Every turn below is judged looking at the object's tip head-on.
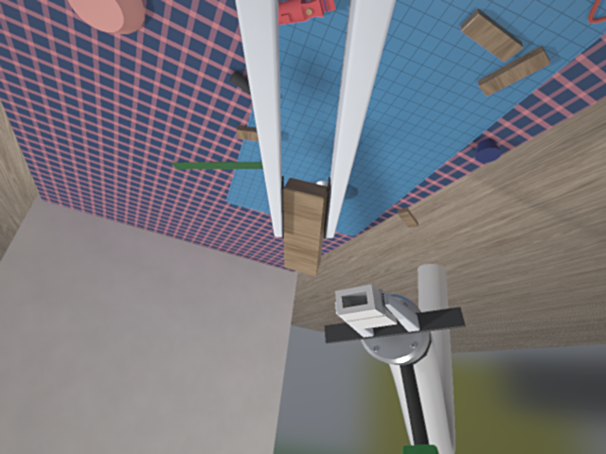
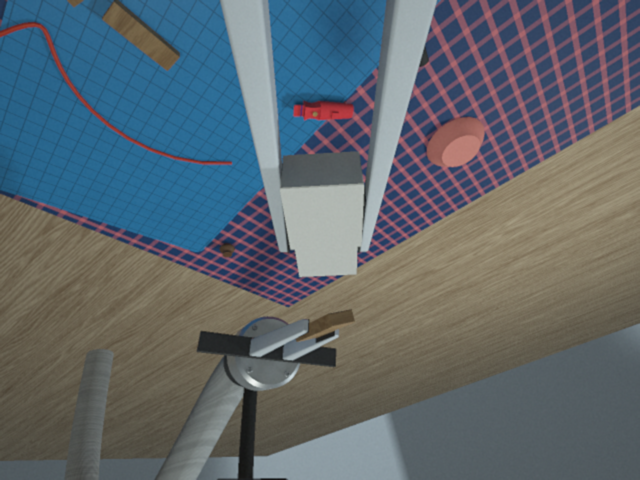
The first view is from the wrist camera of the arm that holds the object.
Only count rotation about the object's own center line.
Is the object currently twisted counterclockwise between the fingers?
yes
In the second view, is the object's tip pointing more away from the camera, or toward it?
toward
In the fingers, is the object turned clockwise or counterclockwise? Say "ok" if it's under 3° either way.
counterclockwise
